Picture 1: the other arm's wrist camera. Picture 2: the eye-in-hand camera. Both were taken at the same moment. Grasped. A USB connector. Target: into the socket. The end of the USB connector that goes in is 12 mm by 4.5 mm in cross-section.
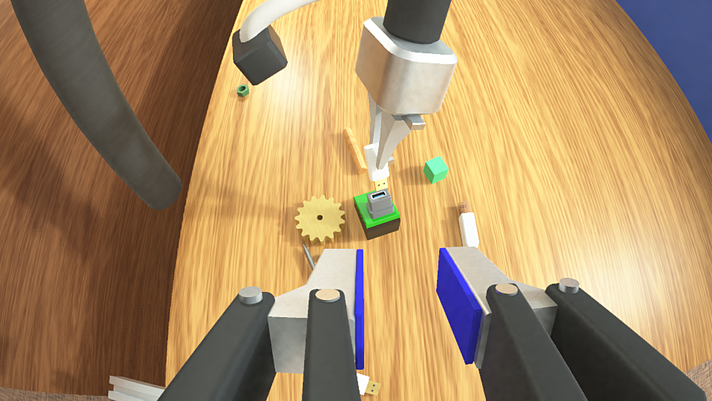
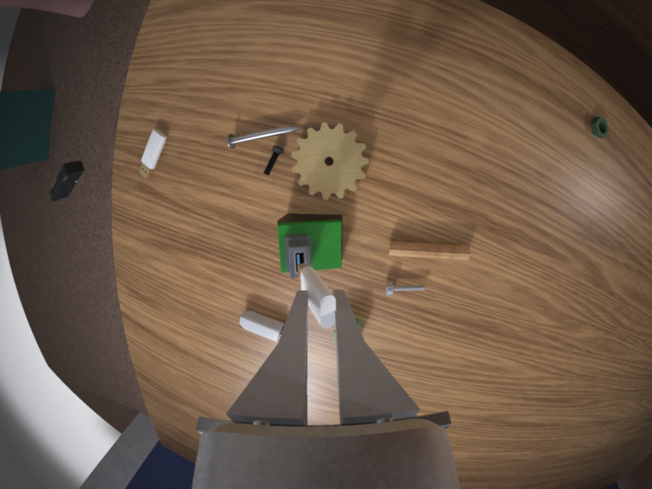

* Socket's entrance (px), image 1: [378, 195]
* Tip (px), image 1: [381, 188]
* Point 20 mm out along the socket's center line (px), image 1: [376, 179]
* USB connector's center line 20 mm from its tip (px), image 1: [378, 170]
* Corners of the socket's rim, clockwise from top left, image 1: [371, 195], [383, 191], [385, 194], [373, 198]
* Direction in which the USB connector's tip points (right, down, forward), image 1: [0.18, 0.82, 0.54]
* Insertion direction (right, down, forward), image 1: [0.13, 0.72, 0.68]
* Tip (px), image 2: [301, 272]
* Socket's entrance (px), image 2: [300, 262]
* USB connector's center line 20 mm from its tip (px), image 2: [311, 287]
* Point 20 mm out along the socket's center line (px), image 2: [302, 276]
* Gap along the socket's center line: 7.0 mm
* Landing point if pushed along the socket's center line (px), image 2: [300, 268]
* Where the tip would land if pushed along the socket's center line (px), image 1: [382, 193]
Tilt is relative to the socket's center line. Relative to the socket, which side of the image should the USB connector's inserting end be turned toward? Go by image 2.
Right
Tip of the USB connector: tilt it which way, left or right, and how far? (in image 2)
10° to the right
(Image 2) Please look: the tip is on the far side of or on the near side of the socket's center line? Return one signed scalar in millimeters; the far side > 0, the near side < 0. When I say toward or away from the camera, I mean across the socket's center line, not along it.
3.7
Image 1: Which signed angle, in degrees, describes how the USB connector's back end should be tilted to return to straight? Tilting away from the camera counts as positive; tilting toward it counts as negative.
-10°
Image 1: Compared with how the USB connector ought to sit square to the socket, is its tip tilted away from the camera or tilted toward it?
Toward it
